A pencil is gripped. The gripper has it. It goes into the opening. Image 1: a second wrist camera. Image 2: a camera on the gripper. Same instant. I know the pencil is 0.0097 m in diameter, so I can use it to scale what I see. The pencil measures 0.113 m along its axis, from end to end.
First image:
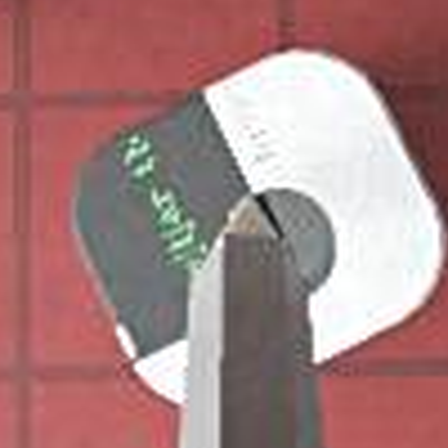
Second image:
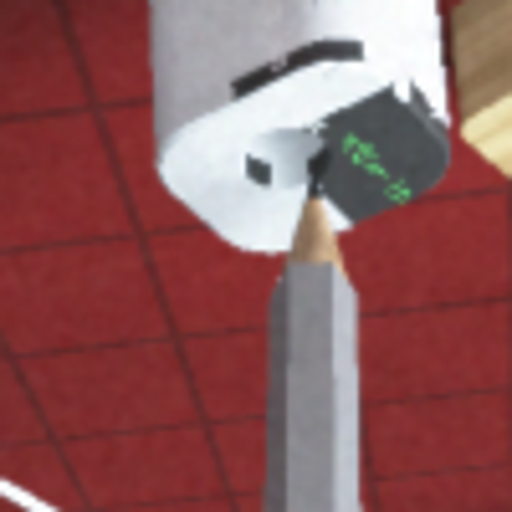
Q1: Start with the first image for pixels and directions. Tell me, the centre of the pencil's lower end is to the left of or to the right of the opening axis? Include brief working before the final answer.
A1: Leading end at [248, 200], opening at [279, 246]
Gap along the axis ≈ 0.4 mm
Pushed straight in, it lands at [248, 200]
Its miss has a component of 31.0 px left
Scale that way ≈ 10.76 px/mm
Offset = 31.0 / 10.76 = 2.9 mm
So: Left

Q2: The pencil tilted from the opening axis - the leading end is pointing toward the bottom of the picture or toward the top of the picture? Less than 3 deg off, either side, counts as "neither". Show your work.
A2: Leading end at [248, 200]
30 mm back along its center line: [250, 326]
If it were straight, that would be at [237, 203]
The difference has a component of 124.3 px toward the bottom of the picture
At about 13.26 px/mm, that's 124.3 / 13.26 = 9.4 mm
Its back end leans asin(9.4 / 30) = 18° that way, so its leading end points toward the top of the picture
So: Up

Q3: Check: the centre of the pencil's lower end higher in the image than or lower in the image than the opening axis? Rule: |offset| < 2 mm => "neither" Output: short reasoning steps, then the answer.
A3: Leading end at [248, 200], opening at [279, 246]
Gap along the axis ≈ 0.4 mm
Pushed straight in, it lands at [248, 200]
Its miss has a component of 46.2 px toward the top of the picture
Scale that way ≈ 10.91 px/mm
Offset = 46.2 / 10.91 = 4.2 mm
So: Higher

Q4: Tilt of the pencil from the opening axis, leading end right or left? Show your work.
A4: Leading end at [248, 200]
30 mm back along its center line: [250, 326]
If it were straight, that would be at [237, 203]
The difference has a component of 12.4 px right
At about 13.02 px/mm, that's 12.4 / 13.02 = 1.0 mm
Its back end leans asin(1.0 / 30) = 2° that way, so its leading end points left
So: Left

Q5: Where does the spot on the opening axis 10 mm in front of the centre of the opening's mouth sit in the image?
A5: [278, 250]

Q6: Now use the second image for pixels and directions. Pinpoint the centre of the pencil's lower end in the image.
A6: [313, 182]

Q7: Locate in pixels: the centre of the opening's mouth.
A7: [285, 159]

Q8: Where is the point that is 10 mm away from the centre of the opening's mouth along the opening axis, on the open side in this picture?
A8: [290, 230]

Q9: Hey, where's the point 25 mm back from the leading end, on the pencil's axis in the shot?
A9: [312, 315]

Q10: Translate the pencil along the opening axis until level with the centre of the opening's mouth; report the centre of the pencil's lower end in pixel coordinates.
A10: [313, 179]

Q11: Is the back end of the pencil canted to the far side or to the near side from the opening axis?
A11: Near side

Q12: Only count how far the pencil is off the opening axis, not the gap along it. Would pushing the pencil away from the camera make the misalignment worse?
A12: Yes

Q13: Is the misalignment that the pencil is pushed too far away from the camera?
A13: Yes
